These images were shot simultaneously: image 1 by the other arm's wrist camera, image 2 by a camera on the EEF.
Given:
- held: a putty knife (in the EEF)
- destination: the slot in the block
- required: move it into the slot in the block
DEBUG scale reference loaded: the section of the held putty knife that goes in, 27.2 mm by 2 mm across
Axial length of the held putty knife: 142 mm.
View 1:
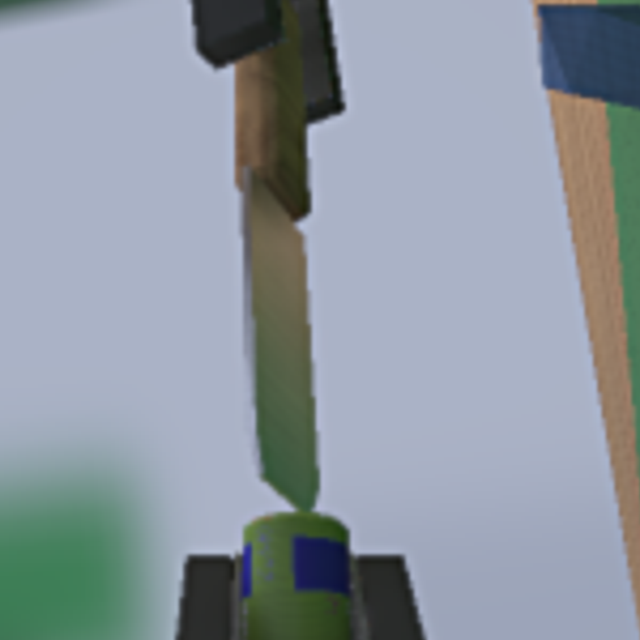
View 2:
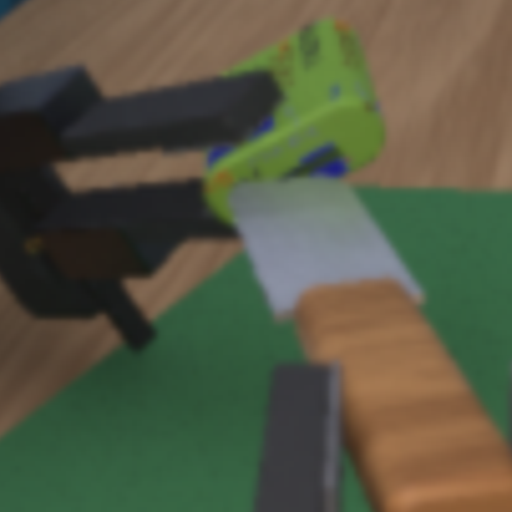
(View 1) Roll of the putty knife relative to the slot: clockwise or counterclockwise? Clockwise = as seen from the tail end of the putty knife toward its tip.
Clockwise
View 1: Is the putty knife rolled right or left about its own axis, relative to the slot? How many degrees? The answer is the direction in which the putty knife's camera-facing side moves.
Left, 28 degrees
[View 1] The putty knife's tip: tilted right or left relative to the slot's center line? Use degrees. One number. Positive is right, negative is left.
2
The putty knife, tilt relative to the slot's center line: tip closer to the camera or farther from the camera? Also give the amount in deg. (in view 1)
Closer, 9 degrees
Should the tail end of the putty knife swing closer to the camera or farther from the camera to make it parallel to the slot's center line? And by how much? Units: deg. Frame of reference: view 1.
Closer, 9 degrees
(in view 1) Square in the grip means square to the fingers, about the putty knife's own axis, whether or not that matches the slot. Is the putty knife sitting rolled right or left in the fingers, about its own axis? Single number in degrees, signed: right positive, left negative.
1
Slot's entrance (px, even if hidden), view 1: [305, 541]
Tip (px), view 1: [286, 498]
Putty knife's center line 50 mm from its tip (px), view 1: [277, 284]
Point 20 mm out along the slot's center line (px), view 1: [303, 438]
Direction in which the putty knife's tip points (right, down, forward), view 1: [0.02, 0.82, -0.57]
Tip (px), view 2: [282, 181]
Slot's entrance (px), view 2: [288, 178]
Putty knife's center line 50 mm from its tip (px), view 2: [324, 261]
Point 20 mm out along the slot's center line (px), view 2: [291, 215]
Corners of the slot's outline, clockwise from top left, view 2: [233, 201], [337, 145], [343, 155], [240, 212]
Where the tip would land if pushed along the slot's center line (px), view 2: [280, 167]
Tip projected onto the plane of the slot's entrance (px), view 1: [286, 541]
